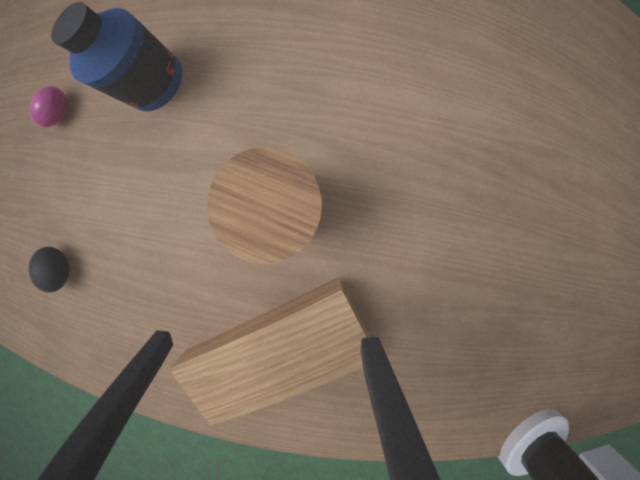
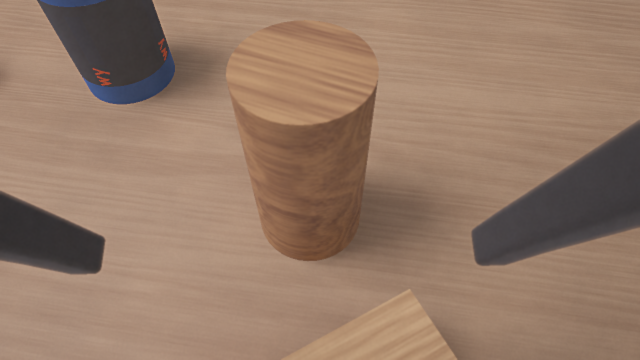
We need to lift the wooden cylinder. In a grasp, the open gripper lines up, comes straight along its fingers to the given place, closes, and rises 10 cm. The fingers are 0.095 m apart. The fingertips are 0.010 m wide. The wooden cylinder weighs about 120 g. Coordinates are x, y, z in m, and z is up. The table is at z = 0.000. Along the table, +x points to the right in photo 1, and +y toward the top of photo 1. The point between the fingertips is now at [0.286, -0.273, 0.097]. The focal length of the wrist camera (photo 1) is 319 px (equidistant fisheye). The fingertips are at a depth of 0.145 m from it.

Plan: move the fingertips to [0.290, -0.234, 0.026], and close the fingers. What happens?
A finger catches its edge, and pushes it aside.

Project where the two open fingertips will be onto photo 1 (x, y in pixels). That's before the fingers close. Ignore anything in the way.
[216, 245] and [355, 245]

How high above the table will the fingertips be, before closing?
0.026 m
